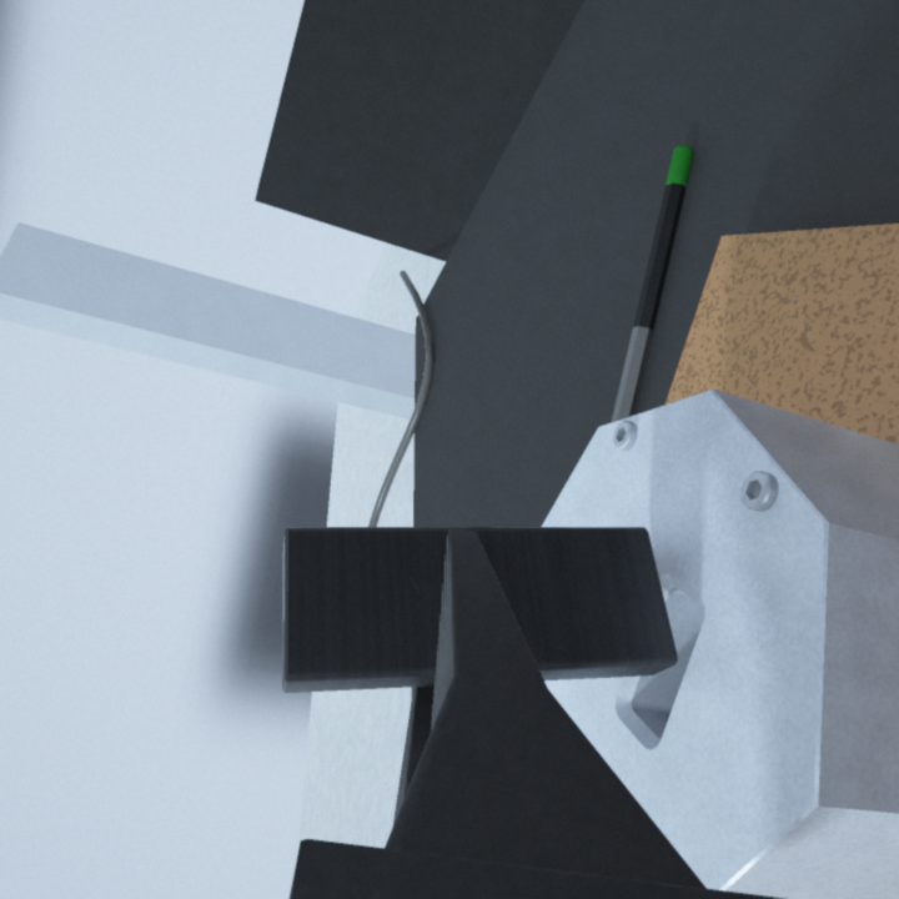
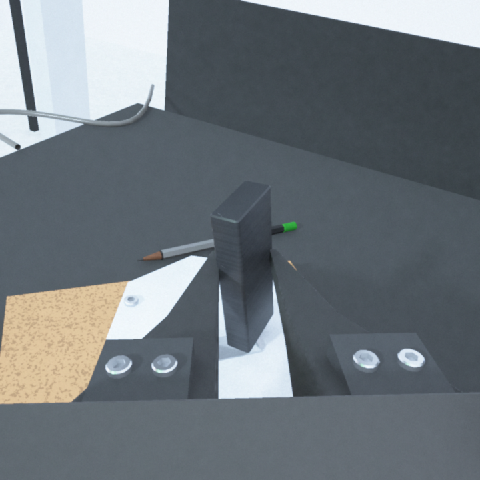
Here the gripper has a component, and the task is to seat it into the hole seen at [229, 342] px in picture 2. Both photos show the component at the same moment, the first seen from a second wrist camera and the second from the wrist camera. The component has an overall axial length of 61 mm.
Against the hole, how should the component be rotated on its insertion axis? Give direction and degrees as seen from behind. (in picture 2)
Clockwise 40.8°
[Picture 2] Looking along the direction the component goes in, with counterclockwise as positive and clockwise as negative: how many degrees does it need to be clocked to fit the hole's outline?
-40.8°
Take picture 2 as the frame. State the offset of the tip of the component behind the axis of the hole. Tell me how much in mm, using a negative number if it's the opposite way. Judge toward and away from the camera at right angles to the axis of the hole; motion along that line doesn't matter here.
6.5
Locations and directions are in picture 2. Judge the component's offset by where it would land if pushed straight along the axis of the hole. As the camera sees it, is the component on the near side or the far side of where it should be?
the far side
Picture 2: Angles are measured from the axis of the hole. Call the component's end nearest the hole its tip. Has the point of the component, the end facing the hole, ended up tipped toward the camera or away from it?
Away from it
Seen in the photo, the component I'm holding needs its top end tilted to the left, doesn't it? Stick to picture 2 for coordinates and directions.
No
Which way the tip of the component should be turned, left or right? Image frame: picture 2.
It should be turned to the left.
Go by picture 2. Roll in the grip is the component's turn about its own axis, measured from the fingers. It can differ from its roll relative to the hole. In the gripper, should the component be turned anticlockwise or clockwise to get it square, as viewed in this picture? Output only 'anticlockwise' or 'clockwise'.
anticlockwise
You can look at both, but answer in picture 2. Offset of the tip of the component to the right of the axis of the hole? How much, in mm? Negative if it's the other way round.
7.1
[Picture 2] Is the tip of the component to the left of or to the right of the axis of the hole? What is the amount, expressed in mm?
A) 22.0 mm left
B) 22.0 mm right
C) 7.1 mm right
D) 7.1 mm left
C
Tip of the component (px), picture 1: (650, 600)
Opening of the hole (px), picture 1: (657, 659)
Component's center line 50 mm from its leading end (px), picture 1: (354, 607)
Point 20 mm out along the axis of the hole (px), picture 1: (554, 643)
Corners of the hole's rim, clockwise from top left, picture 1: (662, 582), (698, 608), (651, 740), (619, 705)
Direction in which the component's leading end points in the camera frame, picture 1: [0.98, 0.02, 0.22]
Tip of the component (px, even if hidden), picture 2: (251, 328)
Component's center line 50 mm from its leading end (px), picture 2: (243, 227)
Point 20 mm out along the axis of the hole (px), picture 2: (237, 307)
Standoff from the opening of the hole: 3.8 mm
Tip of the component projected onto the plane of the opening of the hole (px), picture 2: (249, 334)
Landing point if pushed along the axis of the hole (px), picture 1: (668, 603)
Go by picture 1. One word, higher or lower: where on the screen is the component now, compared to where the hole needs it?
higher
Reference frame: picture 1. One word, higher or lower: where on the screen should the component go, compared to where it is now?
lower
